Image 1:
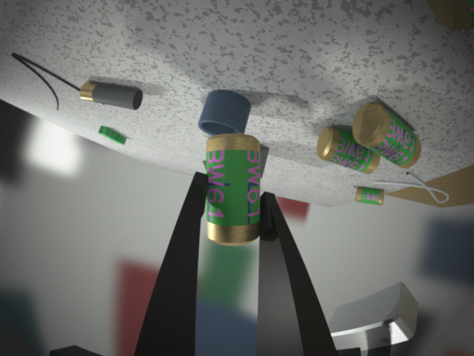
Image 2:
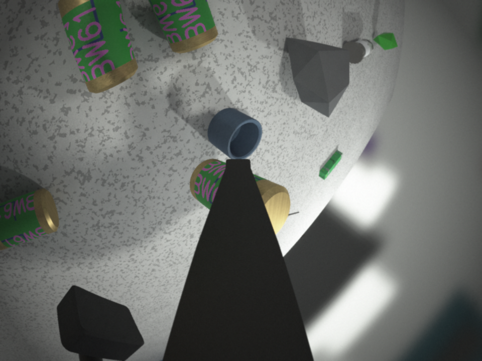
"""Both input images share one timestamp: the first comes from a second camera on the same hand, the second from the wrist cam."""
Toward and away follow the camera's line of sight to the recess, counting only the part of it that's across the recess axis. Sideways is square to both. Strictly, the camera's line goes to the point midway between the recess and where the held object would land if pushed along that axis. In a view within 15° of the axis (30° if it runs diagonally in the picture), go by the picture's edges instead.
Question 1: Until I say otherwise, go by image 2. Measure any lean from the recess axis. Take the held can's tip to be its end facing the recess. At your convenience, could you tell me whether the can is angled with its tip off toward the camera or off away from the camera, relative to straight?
Away
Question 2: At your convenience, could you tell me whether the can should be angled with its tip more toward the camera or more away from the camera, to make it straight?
Toward
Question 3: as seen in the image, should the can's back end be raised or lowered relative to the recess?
it should be lowered.
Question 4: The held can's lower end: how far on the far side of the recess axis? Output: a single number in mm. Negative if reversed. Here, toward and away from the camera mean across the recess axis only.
-25.7
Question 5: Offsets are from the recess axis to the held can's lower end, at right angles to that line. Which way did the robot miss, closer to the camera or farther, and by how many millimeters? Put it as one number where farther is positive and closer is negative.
-25.7 mm
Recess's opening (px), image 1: (220, 131)
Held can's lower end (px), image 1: (233, 138)
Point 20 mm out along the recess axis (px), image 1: (212, 158)
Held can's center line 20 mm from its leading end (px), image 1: (233, 180)
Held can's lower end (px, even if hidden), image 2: (207, 179)
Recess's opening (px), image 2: (246, 140)
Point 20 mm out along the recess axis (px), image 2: (266, 154)
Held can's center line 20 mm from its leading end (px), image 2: (229, 192)
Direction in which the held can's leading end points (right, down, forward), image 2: [-0.65, -0.30, 0.70]
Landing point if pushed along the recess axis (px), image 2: (193, 165)
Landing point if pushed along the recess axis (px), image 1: (241, 109)
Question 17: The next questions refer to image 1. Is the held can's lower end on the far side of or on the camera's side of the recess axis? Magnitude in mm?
42.0 mm to the camera's side
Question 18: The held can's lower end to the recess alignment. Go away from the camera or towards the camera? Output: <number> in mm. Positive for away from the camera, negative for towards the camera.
42.0
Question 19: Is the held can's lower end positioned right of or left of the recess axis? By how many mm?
8.1 mm right
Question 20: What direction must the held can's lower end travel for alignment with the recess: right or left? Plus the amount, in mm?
8.1 mm left
